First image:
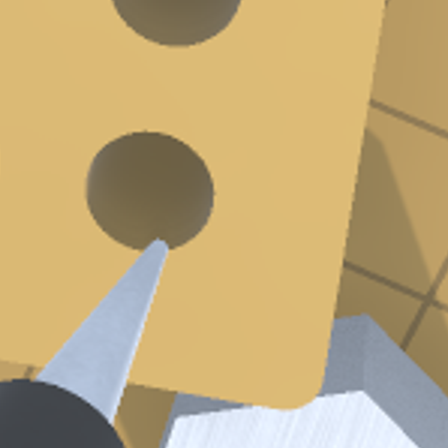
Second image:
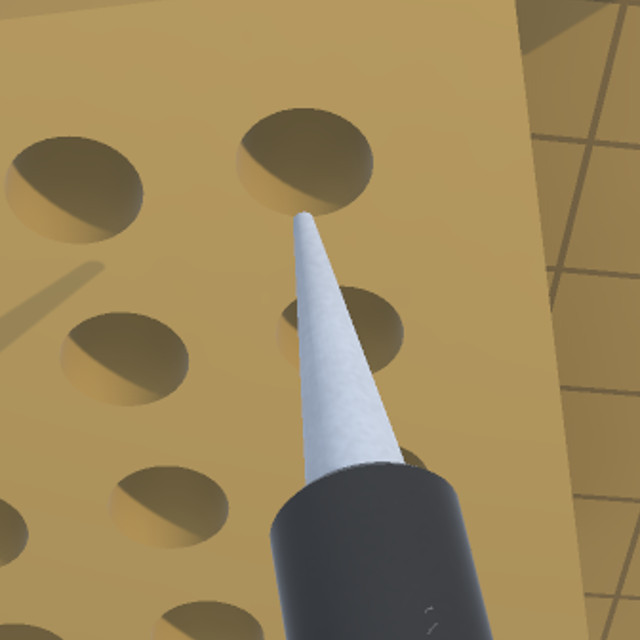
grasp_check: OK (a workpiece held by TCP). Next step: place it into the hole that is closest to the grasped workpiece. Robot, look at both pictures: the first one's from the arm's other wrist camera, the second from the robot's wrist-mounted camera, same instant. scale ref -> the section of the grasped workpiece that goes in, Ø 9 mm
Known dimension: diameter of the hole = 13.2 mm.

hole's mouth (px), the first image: (149, 192)
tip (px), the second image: (302, 219)
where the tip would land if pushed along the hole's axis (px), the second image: (304, 141)
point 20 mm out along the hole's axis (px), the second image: (301, 299)
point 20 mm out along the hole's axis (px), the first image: (121, 274)
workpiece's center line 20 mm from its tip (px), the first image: (94, 362)
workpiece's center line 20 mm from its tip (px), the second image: (337, 387)

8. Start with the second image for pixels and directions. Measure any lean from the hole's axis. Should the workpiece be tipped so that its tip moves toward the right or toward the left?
Its tip should move toward the right.

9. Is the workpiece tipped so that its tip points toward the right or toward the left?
Its tip points toward the left.
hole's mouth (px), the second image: (304, 163)

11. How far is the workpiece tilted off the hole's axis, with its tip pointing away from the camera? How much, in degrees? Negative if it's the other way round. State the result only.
-7
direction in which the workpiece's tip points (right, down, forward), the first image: [0.35, -0.41, 0.84]

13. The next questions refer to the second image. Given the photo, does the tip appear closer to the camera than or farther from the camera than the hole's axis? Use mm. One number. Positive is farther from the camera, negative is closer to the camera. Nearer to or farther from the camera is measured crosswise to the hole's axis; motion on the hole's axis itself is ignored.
-3

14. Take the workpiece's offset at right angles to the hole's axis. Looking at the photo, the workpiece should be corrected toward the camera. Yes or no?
No
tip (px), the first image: (159, 247)
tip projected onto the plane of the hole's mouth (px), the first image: (173, 200)
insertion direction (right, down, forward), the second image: [-0.06, -0.60, 0.80]
